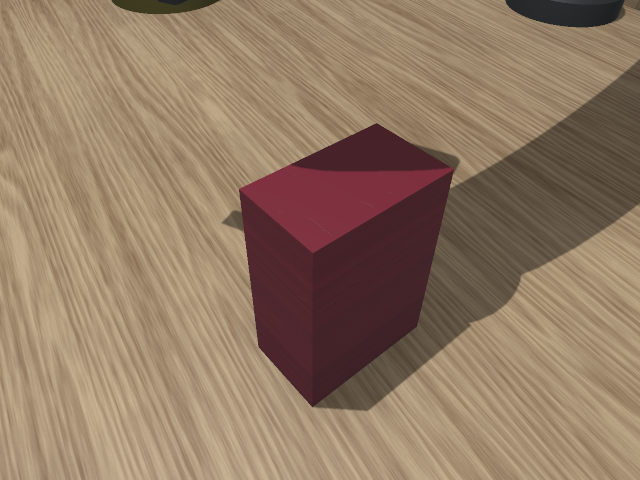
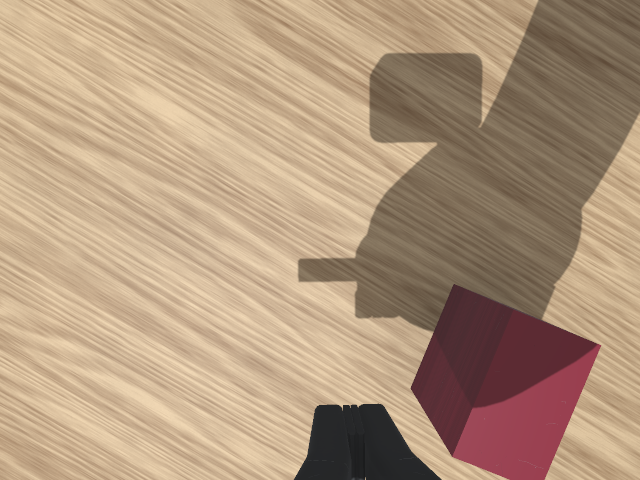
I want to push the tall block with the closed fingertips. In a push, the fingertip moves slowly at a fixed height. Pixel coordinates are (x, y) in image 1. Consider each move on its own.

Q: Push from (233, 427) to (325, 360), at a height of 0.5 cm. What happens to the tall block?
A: It slides, and turns counterclockwise by about 25° (seen from above).

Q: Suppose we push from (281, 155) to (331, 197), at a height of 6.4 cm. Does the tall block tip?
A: Yes.
